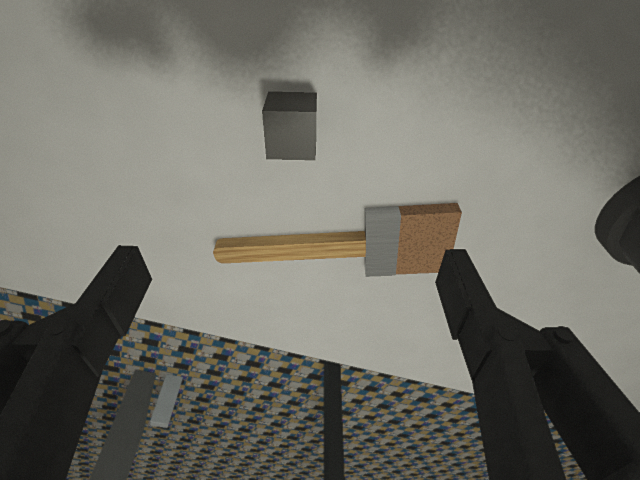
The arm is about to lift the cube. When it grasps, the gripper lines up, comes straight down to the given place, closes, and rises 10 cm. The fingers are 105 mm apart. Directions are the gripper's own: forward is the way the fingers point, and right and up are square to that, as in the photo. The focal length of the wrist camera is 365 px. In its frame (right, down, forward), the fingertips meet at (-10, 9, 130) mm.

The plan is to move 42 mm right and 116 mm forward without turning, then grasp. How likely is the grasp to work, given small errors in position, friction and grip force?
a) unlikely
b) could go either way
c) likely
a

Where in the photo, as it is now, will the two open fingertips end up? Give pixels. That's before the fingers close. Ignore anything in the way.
(287, 125) and (464, 126)
